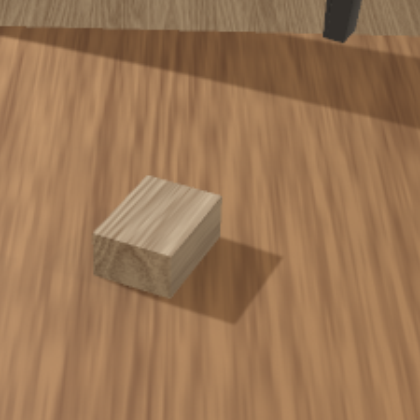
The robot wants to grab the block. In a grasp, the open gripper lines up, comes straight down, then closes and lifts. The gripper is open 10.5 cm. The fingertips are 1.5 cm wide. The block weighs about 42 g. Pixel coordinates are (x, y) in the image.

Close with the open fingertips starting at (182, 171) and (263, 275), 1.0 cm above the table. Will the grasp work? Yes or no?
No
